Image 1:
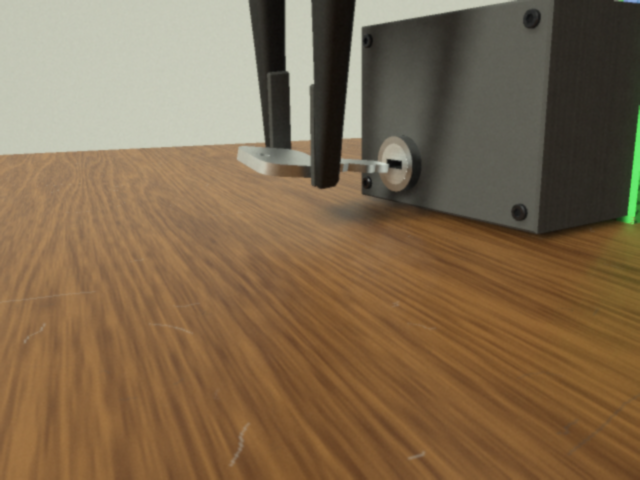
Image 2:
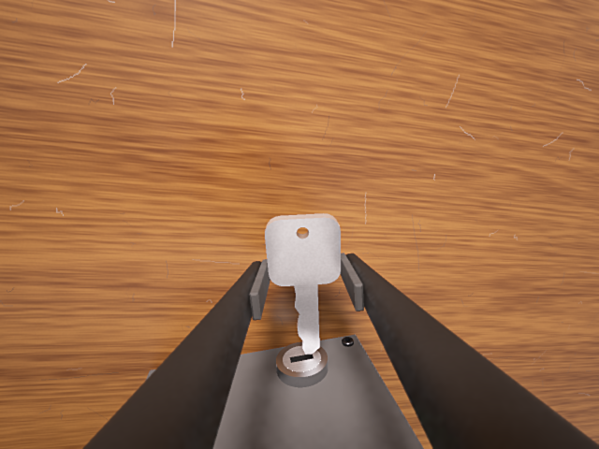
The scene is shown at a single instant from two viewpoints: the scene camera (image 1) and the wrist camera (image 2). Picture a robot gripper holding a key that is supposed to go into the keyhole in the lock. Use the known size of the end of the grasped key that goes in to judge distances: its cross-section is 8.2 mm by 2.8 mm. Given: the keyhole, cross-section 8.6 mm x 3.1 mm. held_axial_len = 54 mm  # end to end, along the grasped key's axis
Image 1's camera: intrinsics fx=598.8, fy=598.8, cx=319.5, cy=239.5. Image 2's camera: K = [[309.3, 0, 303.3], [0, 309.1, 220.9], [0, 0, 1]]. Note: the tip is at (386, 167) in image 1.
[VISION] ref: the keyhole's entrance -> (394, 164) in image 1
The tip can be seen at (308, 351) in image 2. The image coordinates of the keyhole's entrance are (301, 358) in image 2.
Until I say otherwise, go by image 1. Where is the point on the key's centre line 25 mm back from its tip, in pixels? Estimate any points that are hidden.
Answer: (327, 164)
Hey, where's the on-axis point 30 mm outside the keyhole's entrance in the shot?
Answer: (321, 170)
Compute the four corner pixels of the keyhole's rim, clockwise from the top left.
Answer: (386, 158), (402, 160), (402, 169), (386, 167)
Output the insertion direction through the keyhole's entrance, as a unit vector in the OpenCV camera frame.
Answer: [0.85, -0.14, 0.51]
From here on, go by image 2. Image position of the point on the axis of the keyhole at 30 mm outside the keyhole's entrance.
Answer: (296, 284)
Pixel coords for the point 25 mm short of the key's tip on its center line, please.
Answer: (305, 295)
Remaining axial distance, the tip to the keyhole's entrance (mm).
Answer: 1.2 mm
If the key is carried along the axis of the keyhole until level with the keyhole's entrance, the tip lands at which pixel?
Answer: (308, 354)
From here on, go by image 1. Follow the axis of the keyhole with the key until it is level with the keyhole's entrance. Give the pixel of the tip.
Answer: (388, 167)
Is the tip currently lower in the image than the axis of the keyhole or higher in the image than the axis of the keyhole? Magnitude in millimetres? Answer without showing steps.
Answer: Lower, 1.0 mm
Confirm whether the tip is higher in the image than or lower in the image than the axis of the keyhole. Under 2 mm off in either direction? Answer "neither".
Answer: neither
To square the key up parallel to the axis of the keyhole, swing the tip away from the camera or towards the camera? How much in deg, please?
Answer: Towards, 1°
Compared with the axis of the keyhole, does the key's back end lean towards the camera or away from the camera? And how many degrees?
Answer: Towards, 1°
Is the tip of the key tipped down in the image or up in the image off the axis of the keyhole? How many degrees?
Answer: Down, 7°
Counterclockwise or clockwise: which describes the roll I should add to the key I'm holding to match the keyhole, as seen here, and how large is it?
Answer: Counterclockwise, 9°.
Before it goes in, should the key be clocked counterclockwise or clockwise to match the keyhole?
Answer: counterclockwise
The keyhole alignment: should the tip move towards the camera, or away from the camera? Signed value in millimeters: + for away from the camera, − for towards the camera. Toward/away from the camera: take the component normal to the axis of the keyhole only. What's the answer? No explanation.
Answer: -3.2
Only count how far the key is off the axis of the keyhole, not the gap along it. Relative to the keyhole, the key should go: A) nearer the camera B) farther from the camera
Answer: A
